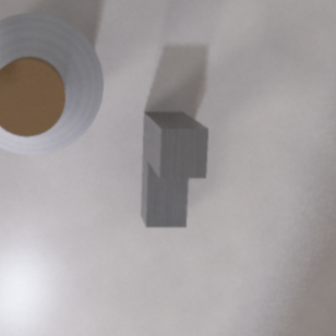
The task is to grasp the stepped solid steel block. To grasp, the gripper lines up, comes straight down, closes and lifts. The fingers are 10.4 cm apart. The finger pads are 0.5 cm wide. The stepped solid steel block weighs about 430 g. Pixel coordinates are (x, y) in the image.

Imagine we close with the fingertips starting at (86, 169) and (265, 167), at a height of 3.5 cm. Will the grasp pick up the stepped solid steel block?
Yes.
